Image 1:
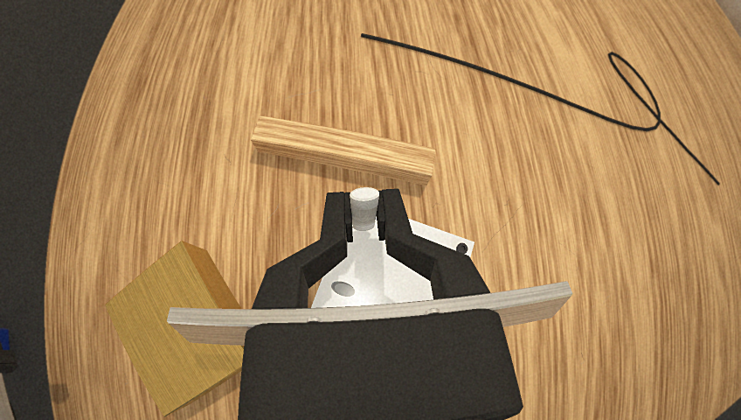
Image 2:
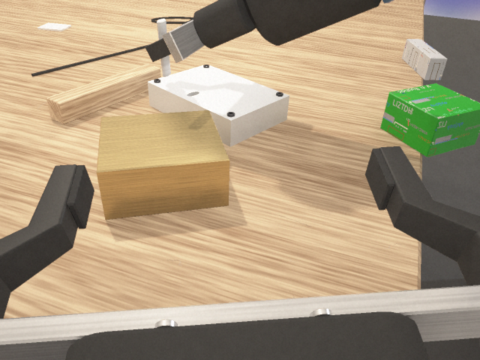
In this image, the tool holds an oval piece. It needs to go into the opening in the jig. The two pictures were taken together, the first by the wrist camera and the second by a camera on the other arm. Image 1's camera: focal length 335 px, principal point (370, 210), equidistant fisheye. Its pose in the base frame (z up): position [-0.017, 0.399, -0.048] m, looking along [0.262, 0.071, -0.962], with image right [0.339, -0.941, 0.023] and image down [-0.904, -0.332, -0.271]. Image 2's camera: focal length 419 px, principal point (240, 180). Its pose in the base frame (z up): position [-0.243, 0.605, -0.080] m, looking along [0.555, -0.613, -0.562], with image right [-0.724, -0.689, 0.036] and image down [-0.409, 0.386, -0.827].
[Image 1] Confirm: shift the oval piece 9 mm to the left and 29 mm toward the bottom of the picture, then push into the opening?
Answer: Not yet. Tilt the oval piece's tail end 3 deg toward the bottom of the picture, pivoting on its tip. Twist it 24 deg clockwise, as seen from its tail end. Then make that move, and guide it straight in.
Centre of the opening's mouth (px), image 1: (343, 288)
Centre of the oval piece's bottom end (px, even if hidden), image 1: (363, 226)
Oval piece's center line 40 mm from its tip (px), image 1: (364, 195)
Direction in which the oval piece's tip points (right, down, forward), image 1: [-0.03, 0.32, 0.95]
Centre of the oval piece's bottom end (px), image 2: (166, 75)
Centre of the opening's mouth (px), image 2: (193, 93)
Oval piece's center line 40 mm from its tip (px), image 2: (161, 22)
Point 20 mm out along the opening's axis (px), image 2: (192, 68)
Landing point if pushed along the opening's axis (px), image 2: (167, 83)
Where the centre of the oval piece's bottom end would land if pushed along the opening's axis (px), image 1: (363, 229)
